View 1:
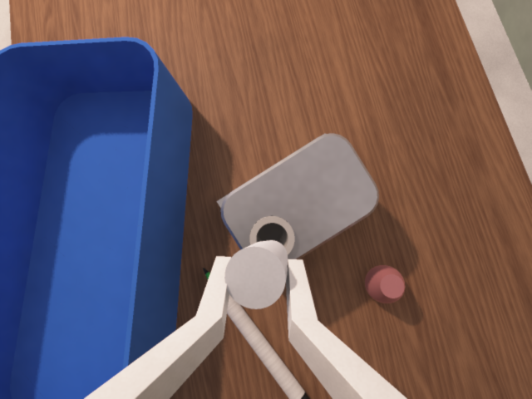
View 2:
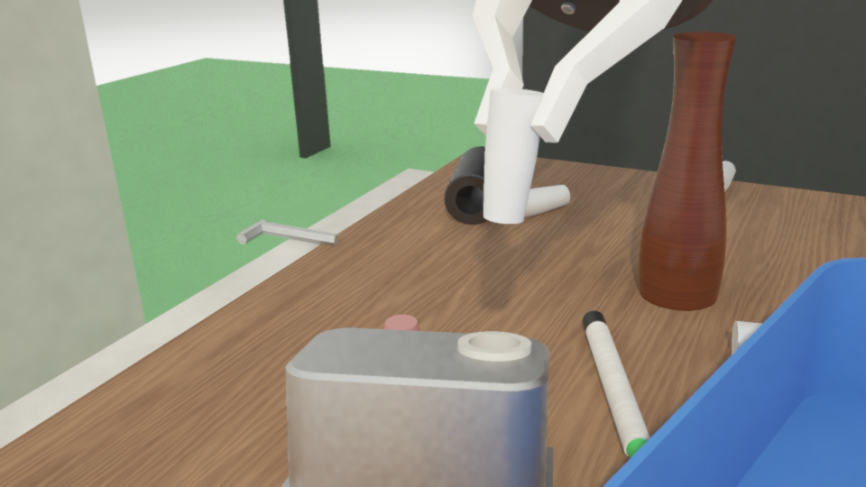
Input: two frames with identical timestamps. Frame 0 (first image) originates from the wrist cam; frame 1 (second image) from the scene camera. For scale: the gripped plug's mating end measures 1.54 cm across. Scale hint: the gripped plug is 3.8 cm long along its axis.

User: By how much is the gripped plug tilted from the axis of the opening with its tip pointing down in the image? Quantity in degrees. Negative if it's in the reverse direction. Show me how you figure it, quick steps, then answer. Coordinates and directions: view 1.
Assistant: Tip at (271, 256)
30 mm back along its center line: (259, 271)
If it were straight, that would be at (274, 276)
The difference has a component of 4.5 px up in the image
At about 3.45 px/mm, that's 4.5 / 3.45 = 1.3 mm
Its back end leans asin(1.3 / 30) = 2° that way, so its tip points down in the image
Answer: 2
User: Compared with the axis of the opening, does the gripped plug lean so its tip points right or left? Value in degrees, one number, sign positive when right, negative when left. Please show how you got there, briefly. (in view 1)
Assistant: Tip at (271, 256)
30 mm back along its center line: (259, 271)
If it were straight, that would be at (274, 276)
The difference has a component of 15.0 px left
At about 3.46 px/mm, that's 15.0 / 3.46 = 4.3 mm
Its back end leans asin(4.3 / 30) = 8° that way, so its tip points right
Answer: 8
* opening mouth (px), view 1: (272, 238)
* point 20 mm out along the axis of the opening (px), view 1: (273, 244)
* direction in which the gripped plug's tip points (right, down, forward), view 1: [0.13, 0.03, 0.99]
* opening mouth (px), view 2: (494, 342)
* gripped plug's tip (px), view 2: (503, 218)
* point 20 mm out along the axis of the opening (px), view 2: (495, 280)
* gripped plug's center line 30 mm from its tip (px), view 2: (514, 120)
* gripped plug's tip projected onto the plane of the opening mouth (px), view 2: (501, 341)
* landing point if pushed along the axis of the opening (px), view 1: (269, 241)
